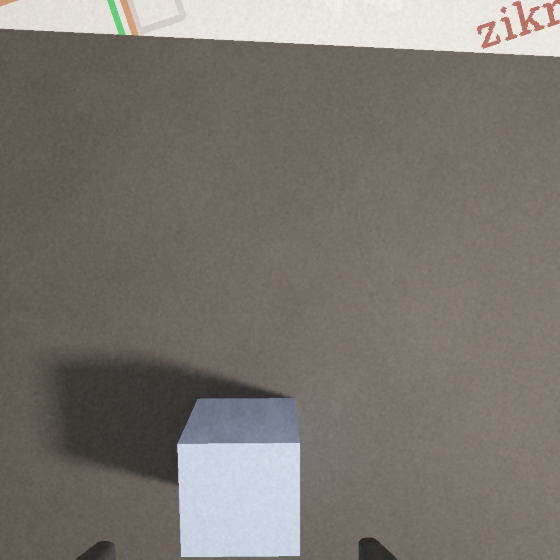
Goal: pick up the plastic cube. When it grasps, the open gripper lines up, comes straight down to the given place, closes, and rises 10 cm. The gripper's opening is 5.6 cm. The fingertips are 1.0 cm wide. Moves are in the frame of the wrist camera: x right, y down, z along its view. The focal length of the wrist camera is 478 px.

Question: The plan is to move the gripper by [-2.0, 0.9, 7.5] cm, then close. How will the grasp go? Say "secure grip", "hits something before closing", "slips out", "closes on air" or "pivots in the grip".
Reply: hits something before closing
